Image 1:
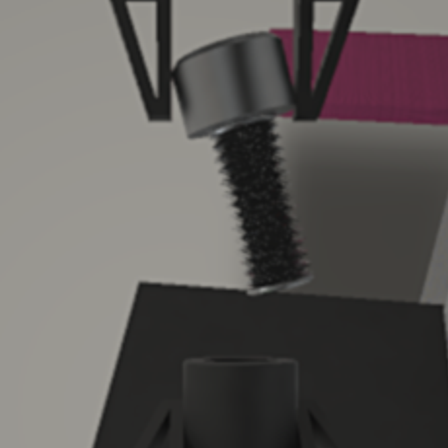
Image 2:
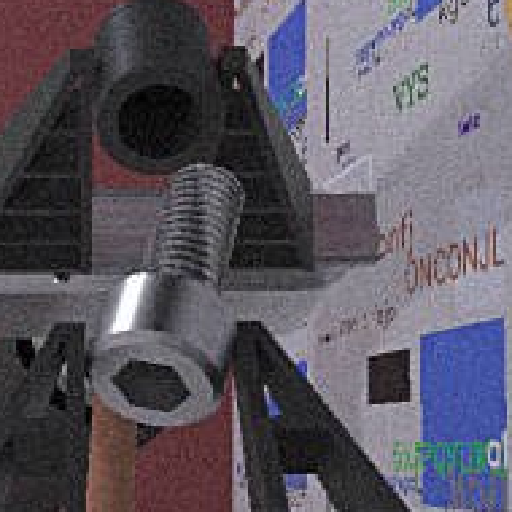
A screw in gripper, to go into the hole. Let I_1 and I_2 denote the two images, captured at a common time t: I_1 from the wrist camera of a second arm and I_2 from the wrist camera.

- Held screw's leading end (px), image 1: x=280, y=287
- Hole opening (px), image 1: x=240, y=360
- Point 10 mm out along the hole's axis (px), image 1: x=240, y=303
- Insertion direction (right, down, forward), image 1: [0.00, 0.99, 0.12]
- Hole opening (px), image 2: x=159, y=122
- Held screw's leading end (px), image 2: x=206, y=192
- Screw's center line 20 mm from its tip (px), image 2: x=180, y=283
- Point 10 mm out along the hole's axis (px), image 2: x=163, y=157
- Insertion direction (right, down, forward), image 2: [-0.01, -0.68, 0.73]
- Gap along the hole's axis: 12.8 mm
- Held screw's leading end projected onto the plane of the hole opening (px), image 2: x=199, y=146
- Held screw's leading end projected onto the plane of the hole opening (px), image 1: x=279, y=361

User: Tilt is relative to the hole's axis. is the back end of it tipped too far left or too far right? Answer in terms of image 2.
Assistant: left

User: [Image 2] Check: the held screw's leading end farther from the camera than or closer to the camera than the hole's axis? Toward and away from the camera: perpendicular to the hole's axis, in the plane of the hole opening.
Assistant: Farther

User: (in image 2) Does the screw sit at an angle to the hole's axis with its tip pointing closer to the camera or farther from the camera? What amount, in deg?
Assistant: 3 degrees closer

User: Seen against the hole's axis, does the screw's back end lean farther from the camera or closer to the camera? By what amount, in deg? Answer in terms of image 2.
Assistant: 3 degrees farther

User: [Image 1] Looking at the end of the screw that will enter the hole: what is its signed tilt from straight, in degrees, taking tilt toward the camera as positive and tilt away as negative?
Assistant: -7°

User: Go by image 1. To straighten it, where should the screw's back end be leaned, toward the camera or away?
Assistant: It should be leaned away from the camera.
